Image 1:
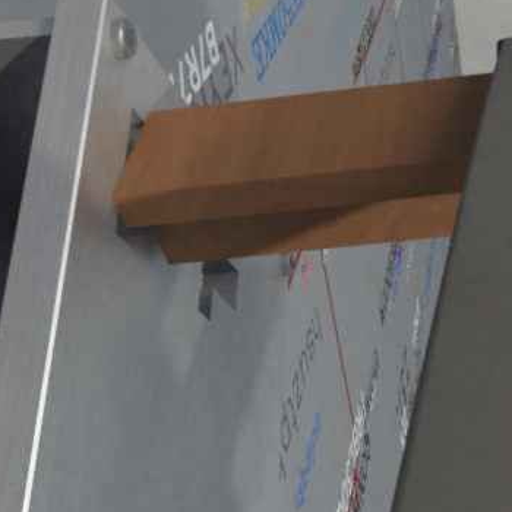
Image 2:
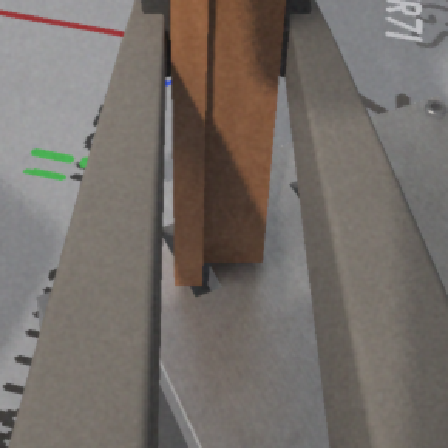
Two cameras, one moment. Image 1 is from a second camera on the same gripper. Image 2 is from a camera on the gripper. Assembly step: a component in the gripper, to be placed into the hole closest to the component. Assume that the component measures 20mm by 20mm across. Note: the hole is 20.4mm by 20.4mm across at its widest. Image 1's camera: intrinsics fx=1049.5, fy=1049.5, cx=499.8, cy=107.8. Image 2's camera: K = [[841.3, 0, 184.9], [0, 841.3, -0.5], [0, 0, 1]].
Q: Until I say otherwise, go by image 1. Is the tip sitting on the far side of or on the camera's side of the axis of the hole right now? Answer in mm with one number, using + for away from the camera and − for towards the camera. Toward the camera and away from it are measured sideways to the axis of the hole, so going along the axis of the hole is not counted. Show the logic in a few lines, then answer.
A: Image 1: tip at [153, 201], hole at [149, 196]
Image 2: tip at [218, 248], hole at [216, 247]
Let g be the gap along the axis, d the offset away from image 1's camera, and s the offset downward in image 1
s ≈ 0.9 mm
In image 1 it looks 0.6 mm out along the axis: 0.93 g + 0.36 d = 0.6
In image 2 it looks 0.5 mm across the axis (right is positive): 0.54 d + 0.84 s = 0.5
Solving: g = 0.8 mm, d = -0.5 mm
=> -0.5

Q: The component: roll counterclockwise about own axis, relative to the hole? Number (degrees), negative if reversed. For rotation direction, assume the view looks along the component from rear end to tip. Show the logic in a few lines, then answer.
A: Across its tip, its midline runs from [131, 151] to [174, 248]
Matched to the hole, that would run from [125, 174] to [179, 225]
So it's rolled about 25° clockwise
=> -25

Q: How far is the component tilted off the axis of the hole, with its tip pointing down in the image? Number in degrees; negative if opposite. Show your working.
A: Tip at [153, 201]
30 mm back along its center line: [343, 181]
If it were straight, that would be at [345, 186]
The difference has a component of 5.5 px up in the image
At about 6.54 px/mm, that's 5.5 / 6.54 = 0.8 mm
Its rear end leans asin(0.8 / 30) = 2° that way, so its tip points down in the image
=> 2

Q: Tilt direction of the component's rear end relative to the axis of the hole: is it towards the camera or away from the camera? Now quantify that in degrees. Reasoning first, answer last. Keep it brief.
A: Tip at [153, 201]
30 mm back along its center line: [343, 181]
If it were straight, that would be at [345, 186]
The difference has a component of 1.6 px towards the camera
At about 1.27 px/mm, that's 1.6 / 1.27 = 1.3 mm
Its rear end leans asin(1.3 / 30) = 2° that way, so its tip points away from the camera
=> Towards, 2 degrees

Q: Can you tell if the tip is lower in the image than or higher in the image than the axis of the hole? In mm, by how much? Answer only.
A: Lower, 0.9 mm

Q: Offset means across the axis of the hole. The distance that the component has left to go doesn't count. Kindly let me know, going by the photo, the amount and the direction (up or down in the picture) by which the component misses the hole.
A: Down, 0.9 mm
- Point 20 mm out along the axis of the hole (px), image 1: [276, 186]
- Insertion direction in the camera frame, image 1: [-1.00, 0.08, 0.04]
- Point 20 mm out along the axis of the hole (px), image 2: [222, 188]
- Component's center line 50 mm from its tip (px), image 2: [224, 87]
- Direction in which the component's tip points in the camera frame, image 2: [0.00, 0.80, 0.59]
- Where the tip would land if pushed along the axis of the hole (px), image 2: [217, 250]
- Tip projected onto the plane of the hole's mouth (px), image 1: [148, 201]

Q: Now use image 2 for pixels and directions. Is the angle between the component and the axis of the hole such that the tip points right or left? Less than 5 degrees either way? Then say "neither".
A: neither

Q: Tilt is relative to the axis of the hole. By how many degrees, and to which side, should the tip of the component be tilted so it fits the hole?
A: 3° to the left
